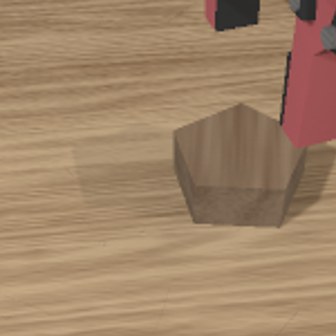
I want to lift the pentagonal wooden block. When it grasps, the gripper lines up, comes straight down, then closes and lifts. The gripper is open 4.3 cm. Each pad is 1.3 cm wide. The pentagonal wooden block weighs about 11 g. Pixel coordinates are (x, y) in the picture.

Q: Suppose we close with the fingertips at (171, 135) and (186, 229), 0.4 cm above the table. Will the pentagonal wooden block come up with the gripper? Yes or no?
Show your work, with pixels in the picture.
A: Way in: clear.
The fingers overlap it by 1.1 cm from their tips.
Width at the pads: 2.8 cm
Once gripped, the pads press on it about 20° from head-on.
Weight: about 11 g
Center of mass: (239, 166), 1.6 cm horizontally from the middle of where it's gripped
The pads can hold that.
Answer: Yes
